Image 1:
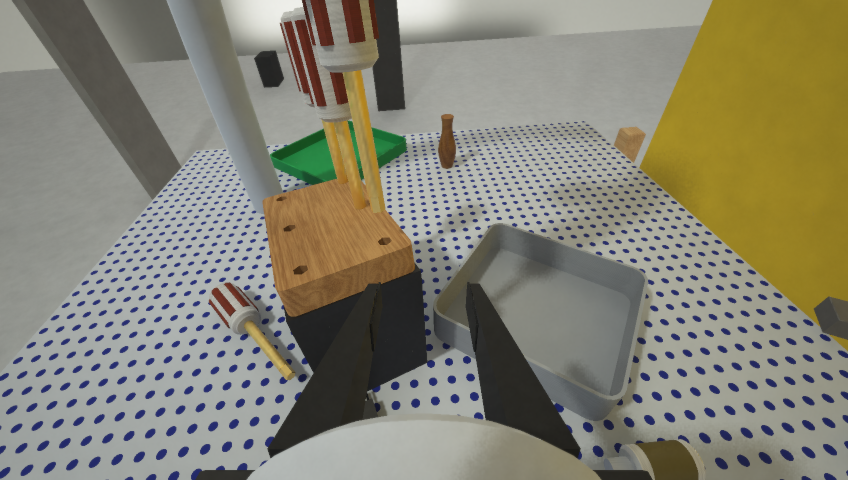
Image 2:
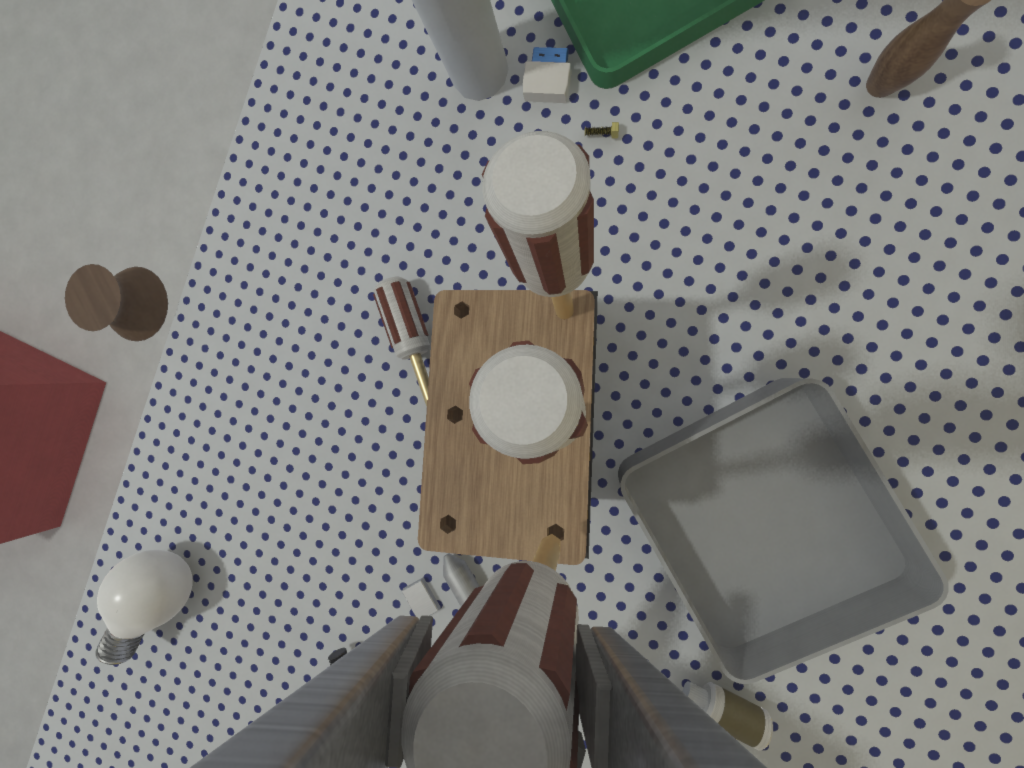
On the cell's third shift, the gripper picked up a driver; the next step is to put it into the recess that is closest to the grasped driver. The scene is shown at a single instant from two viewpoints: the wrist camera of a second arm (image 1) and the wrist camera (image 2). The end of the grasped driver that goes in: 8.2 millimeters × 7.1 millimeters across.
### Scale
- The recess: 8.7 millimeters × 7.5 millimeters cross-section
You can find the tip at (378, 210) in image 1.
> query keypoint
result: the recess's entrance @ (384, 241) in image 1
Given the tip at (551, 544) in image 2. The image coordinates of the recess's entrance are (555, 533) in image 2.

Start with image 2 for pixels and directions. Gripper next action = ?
It's lined up and straight, so push it straight in.
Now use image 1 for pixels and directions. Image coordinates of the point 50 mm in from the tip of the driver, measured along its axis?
(360, 116)
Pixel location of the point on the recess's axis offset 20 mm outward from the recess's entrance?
(378, 211)
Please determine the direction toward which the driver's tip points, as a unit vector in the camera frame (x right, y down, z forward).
[0.09, 0.82, 0.57]
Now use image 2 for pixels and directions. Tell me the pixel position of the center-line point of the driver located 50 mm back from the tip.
(537, 583)
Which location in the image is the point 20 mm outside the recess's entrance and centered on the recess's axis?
(551, 543)
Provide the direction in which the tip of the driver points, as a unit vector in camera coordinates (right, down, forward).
[0.16, 0.10, 0.98]
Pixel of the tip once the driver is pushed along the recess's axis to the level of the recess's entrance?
(555, 533)
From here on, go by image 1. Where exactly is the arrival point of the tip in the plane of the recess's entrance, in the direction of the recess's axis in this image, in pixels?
(384, 241)
